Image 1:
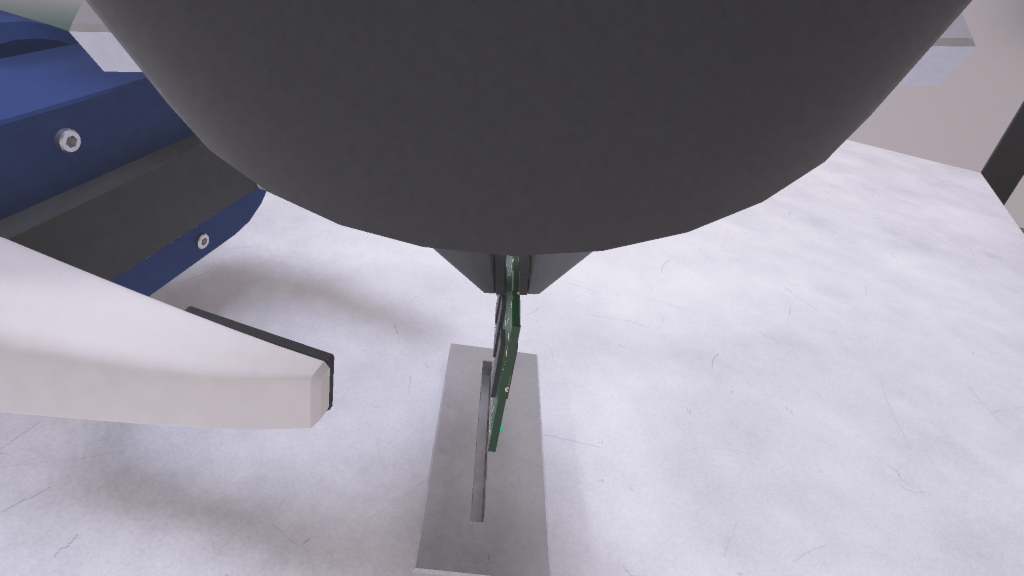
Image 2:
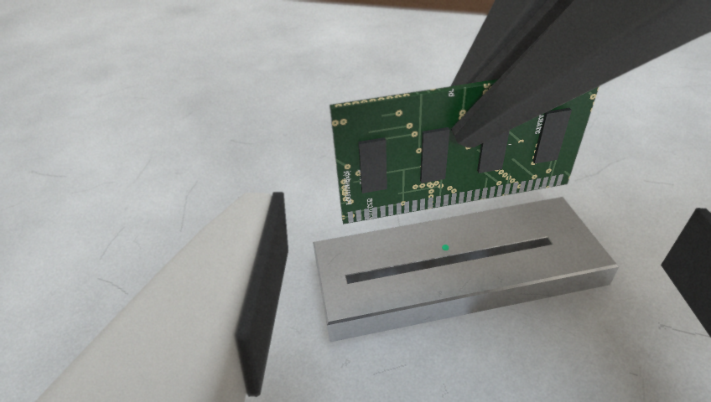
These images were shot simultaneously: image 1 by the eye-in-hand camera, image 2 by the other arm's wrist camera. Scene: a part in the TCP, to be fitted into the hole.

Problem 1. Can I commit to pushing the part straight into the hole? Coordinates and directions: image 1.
Yes. It's lined up and straight, so slide it straight in.
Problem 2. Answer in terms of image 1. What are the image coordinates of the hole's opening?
(483, 427)
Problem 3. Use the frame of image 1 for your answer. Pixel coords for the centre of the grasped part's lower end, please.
(495, 365)
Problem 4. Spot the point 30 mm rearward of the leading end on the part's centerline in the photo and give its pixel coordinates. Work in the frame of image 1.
(514, 264)
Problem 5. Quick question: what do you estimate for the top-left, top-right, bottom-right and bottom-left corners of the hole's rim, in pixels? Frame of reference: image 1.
(483, 360), (492, 361), (483, 521), (471, 520)
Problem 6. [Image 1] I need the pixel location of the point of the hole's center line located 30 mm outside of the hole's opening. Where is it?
(499, 339)
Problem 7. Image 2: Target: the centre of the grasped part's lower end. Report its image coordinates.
(457, 202)
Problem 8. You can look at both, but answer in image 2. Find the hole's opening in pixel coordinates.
(450, 259)
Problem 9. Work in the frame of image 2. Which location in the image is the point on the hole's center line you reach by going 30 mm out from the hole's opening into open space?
(460, 177)
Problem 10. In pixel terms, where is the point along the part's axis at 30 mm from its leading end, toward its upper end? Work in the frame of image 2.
(469, 96)
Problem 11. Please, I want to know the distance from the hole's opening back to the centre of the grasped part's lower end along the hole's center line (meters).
0.0218 m
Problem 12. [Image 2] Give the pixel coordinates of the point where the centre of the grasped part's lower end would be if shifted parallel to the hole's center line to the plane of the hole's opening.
(450, 258)
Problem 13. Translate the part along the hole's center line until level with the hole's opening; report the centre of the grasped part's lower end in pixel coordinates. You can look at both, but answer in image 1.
(484, 427)
